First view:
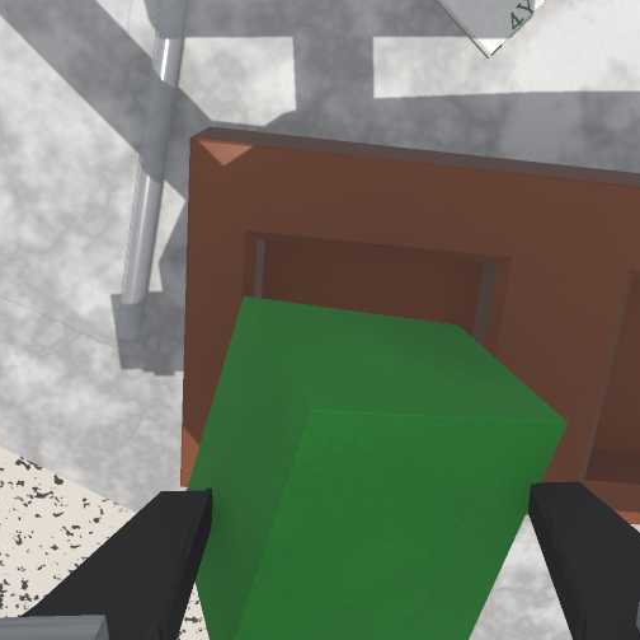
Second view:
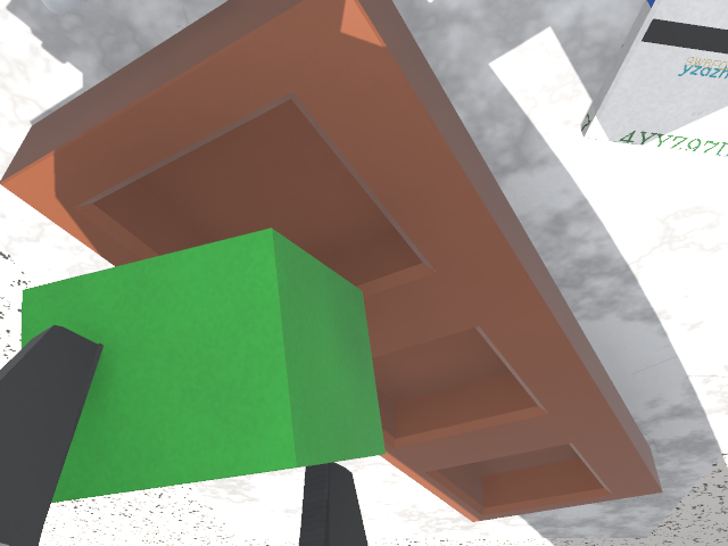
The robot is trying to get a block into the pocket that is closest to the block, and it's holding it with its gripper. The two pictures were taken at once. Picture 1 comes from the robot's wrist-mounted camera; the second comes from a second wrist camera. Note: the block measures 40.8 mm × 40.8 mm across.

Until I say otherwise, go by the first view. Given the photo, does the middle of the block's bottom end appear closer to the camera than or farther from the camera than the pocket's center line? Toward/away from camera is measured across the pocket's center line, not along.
farther
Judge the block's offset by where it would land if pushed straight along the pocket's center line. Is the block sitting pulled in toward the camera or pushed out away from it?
Pushed out away from the camera, 2.4 mm.
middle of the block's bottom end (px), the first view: (323,416)
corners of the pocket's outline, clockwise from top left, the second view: (89,210), (289,106), (423,270), (247,331)
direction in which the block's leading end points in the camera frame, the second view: [-0.14, -0.95, 0.28]
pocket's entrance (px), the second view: (264,241)
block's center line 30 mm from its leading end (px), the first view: (400,541)
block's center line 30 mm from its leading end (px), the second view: (227,472)
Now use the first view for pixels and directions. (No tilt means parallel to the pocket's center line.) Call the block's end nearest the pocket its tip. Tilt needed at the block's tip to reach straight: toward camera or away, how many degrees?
Away, 5°
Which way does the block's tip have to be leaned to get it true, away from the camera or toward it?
Away
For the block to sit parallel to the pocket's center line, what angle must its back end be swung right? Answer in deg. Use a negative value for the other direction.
-24
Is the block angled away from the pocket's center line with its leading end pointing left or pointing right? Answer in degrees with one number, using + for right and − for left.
-24
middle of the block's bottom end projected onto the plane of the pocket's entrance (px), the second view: (228,224)
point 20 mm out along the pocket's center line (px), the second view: (250,328)
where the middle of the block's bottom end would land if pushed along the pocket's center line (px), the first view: (328,375)
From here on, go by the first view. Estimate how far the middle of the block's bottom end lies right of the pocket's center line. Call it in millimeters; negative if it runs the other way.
-7.3
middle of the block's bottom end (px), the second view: (214,290)
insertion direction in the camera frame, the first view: [-0.02, -0.30, 0.95]
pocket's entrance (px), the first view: (366,365)
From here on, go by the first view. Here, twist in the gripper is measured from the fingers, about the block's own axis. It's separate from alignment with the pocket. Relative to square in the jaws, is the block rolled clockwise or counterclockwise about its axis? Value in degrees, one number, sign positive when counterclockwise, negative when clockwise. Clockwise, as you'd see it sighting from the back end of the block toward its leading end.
-21
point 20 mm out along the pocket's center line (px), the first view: (366,420)
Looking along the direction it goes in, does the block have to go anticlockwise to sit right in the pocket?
Yes
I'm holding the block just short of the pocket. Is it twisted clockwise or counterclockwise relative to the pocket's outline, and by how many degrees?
Clockwise, 12 degrees.
